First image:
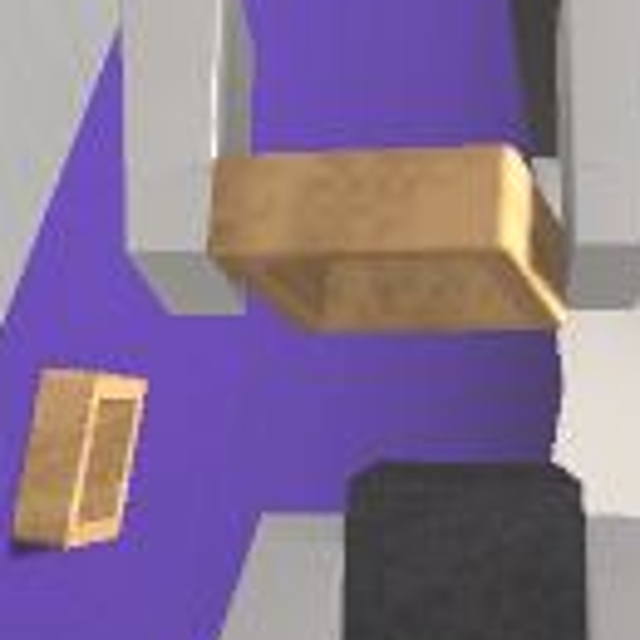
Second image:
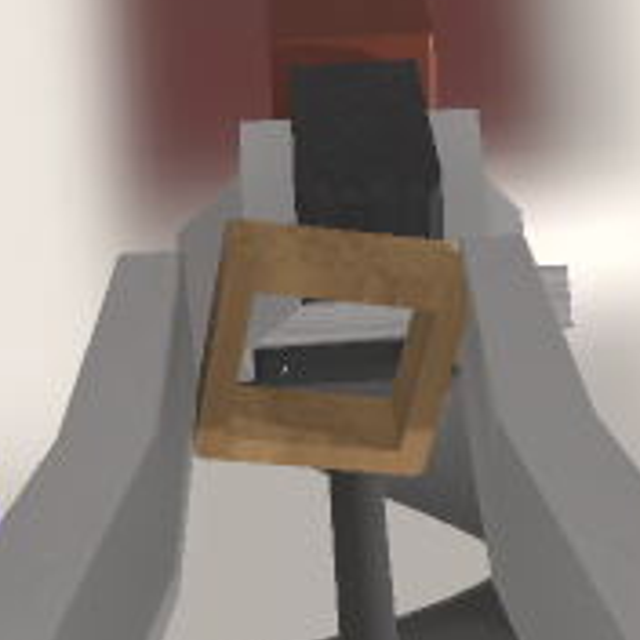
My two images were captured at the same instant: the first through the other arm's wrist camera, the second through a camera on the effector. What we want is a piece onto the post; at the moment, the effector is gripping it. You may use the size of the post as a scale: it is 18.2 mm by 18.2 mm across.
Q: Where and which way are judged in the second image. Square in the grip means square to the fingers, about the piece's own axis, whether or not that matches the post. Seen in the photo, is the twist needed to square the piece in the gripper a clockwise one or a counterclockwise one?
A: It's a counterclockwise twist.
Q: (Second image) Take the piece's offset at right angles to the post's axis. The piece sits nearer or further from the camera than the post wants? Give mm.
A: Nearer, 2 mm.
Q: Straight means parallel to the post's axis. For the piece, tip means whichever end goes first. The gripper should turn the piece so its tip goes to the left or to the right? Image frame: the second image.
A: So the tip goes to the right.
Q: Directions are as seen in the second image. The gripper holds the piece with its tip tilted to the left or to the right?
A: The tip is tilted to the left.
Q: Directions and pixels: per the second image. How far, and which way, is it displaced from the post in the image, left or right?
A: 6 mm left
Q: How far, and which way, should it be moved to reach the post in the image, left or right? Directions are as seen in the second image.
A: 6 mm right
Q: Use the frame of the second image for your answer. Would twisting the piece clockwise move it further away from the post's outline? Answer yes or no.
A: Yes
